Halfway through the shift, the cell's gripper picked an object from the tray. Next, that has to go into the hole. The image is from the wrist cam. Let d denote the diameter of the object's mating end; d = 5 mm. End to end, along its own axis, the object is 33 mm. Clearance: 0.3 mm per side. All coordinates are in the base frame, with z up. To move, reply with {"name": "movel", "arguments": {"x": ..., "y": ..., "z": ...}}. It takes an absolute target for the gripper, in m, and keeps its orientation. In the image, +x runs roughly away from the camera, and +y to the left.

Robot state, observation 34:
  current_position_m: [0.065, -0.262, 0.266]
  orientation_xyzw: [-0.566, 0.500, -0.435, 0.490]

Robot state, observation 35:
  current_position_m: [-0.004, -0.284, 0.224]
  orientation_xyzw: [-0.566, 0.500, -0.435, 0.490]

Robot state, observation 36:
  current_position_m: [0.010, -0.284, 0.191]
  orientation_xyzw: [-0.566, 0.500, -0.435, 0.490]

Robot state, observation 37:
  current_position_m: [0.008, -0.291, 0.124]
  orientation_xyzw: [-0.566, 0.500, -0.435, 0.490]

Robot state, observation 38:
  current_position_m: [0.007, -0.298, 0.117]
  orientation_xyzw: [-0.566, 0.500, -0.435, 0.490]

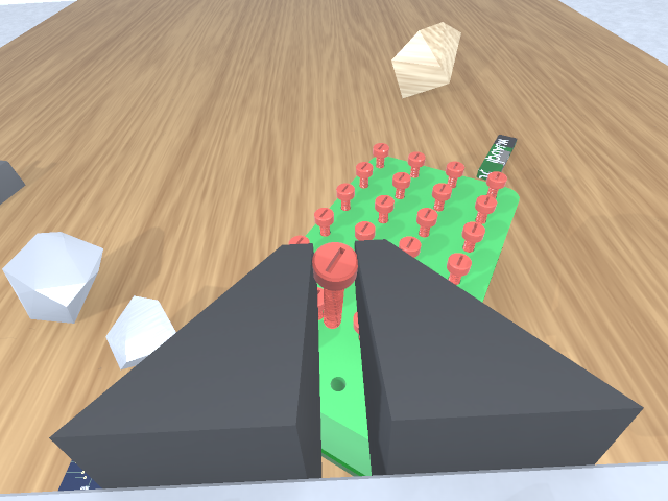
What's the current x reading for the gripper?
0.007 m
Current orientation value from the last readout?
[-0.566, 0.500, -0.435, 0.490]
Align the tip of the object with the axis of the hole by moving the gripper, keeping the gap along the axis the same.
{"name": "movel", "arguments": {"x": 0.008, "y": -0.298, "z": 0.117}}
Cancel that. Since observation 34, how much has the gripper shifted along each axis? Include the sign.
[-0.058, -0.036, -0.149]
